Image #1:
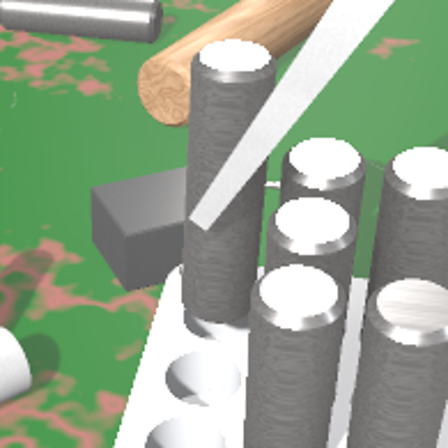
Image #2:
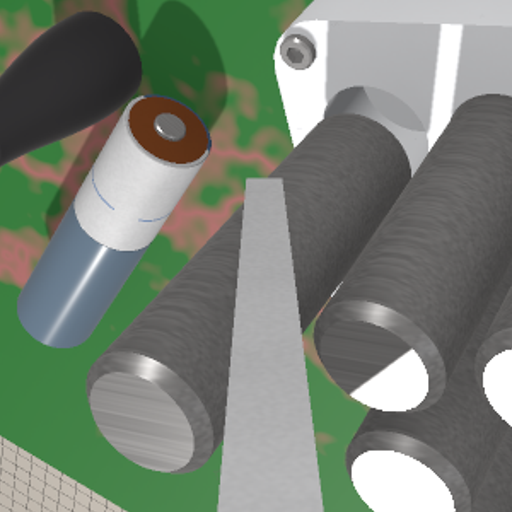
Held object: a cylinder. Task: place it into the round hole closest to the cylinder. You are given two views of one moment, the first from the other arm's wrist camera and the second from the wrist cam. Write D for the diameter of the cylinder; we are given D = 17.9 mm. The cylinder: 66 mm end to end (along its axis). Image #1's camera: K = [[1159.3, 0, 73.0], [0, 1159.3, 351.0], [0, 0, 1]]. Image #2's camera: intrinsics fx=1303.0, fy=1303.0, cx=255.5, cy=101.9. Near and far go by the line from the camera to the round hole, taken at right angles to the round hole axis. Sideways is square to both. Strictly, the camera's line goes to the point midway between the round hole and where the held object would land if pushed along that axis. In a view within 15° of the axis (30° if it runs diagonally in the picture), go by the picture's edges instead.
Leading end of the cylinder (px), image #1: [217, 305]
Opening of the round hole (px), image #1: [219, 316]
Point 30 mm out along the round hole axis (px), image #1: [221, 221]
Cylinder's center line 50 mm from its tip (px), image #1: [229, 123]
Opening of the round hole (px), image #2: [374, 135]
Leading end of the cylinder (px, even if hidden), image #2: [362, 159]
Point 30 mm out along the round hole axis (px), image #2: [292, 247]
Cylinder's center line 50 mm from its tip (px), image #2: [206, 344]
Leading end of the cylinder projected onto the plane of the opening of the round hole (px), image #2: [374, 142]
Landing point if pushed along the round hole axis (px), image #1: [217, 319]

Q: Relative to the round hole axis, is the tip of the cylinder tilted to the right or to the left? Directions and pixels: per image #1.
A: Left

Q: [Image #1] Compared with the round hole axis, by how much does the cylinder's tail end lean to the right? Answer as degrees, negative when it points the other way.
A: 2

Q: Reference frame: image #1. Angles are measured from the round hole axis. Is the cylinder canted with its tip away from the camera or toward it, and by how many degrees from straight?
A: Tip toward the camera, 5°

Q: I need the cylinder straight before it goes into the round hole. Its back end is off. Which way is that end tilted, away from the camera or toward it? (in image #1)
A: Away from the camera.

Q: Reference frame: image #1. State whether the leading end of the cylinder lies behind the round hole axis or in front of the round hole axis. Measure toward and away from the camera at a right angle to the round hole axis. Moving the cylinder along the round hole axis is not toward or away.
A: In front

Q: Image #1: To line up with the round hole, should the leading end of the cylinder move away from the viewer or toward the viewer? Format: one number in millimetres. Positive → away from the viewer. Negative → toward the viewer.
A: 1.3
